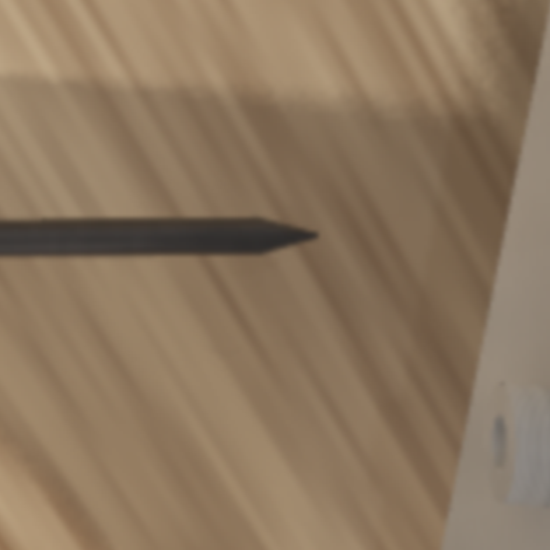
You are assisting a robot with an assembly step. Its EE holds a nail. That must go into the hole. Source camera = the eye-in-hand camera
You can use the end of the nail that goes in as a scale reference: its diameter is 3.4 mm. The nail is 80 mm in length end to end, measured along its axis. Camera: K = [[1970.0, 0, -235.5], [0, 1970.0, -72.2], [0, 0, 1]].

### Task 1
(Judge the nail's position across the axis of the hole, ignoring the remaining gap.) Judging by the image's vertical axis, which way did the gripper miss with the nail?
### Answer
Up
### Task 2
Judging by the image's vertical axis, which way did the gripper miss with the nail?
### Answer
Up
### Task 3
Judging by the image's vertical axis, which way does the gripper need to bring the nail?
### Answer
Down
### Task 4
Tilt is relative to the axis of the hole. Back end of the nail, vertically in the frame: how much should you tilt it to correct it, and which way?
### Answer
5°, up
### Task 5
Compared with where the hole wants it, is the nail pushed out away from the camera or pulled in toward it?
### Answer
Pushed out
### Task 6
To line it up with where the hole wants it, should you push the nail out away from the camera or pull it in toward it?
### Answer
Pull in
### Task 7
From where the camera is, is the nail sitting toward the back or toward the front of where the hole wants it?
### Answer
back
